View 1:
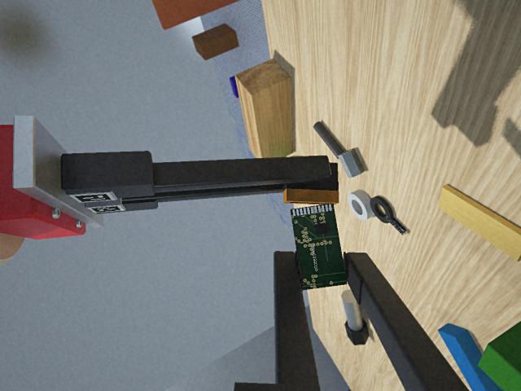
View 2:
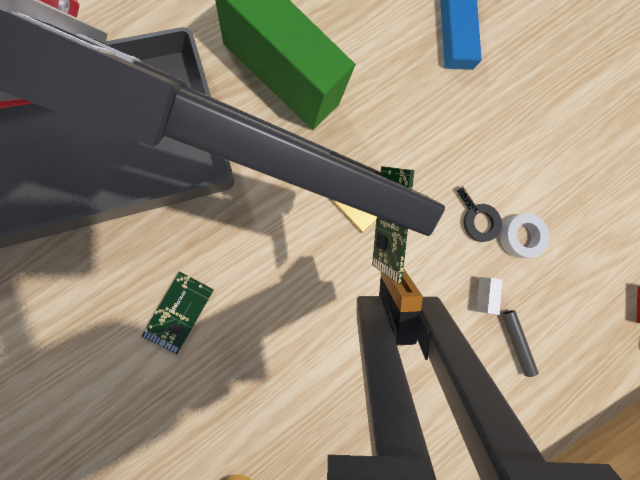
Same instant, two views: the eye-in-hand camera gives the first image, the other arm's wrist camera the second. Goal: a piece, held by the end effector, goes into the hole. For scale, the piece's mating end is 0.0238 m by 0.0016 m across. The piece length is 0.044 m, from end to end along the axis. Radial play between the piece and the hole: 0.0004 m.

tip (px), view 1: (311, 206)
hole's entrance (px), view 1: (310, 203)
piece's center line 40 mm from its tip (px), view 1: (323, 279)
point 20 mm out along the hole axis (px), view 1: (311, 237)
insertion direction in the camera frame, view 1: [0.02, -0.98, 0.20]
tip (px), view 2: (385, 274)
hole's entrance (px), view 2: (400, 277)
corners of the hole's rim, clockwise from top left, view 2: (389, 264), (394, 264), (412, 292), (407, 292)
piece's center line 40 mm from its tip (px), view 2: (395, 177)
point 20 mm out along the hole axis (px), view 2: (404, 234)
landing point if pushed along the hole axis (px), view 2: (385, 280)
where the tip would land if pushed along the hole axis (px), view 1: (311, 200)
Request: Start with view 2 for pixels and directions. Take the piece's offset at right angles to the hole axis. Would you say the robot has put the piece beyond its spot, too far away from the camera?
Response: No
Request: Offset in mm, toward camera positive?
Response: 4 mm
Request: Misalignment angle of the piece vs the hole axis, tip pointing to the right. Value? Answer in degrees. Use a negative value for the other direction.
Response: -1
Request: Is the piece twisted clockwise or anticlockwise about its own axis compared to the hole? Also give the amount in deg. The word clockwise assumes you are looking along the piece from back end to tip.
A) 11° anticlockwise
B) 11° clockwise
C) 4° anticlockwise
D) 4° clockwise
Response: A
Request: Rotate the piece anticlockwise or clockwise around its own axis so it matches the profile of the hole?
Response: clockwise
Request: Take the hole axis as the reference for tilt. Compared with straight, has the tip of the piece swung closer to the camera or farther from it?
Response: closer
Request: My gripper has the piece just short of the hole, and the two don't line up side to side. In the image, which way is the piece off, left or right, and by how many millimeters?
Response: Left, 6 mm
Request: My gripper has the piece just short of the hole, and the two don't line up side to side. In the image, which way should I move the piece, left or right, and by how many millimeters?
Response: Right, 6 mm
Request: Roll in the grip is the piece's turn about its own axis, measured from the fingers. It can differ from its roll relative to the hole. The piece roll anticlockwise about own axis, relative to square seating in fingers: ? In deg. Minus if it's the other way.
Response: +1
